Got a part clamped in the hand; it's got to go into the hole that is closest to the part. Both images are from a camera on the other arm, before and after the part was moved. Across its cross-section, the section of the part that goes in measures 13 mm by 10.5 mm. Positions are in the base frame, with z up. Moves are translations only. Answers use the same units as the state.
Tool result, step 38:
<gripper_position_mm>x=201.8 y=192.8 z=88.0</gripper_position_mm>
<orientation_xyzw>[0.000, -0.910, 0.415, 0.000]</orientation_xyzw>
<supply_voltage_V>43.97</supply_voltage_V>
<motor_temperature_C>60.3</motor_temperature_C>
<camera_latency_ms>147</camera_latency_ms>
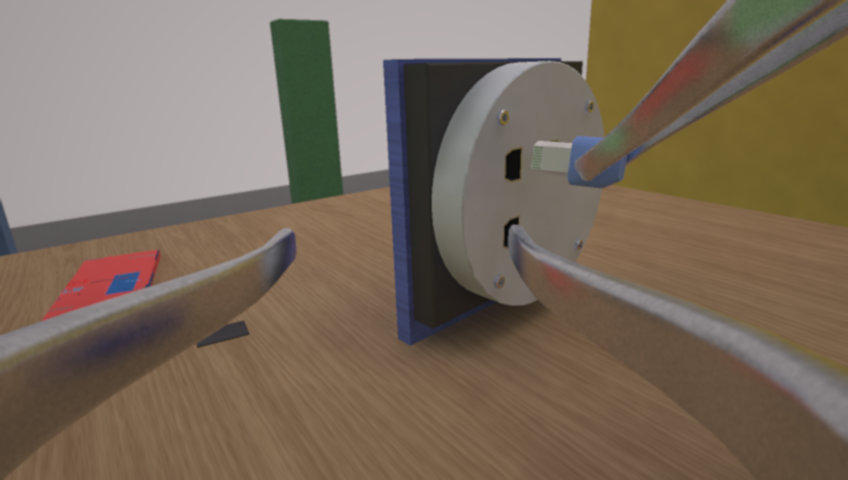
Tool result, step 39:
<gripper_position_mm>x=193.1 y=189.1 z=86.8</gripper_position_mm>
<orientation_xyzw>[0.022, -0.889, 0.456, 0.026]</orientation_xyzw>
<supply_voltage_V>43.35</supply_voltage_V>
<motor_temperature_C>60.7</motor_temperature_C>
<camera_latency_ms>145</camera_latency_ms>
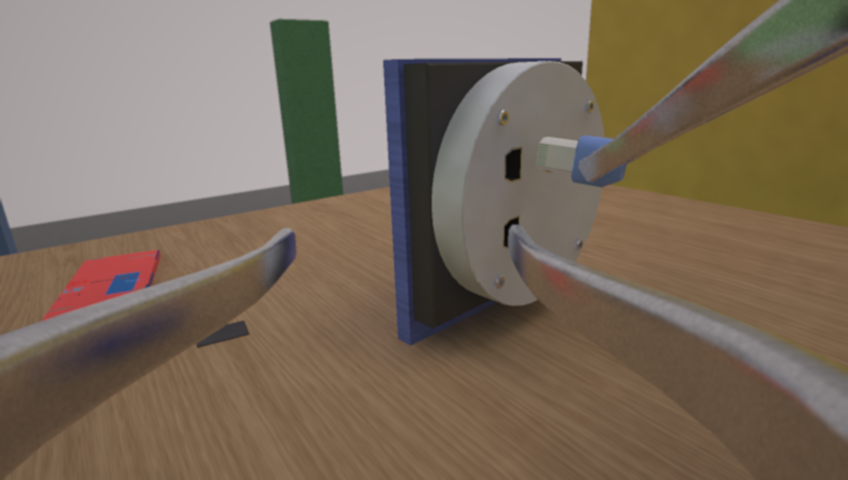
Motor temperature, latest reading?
60.7 C

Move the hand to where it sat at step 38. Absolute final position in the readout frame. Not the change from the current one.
x=201.8 y=192.8 z=88.0

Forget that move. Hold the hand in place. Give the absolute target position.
x=193.1 y=189.1 z=86.8
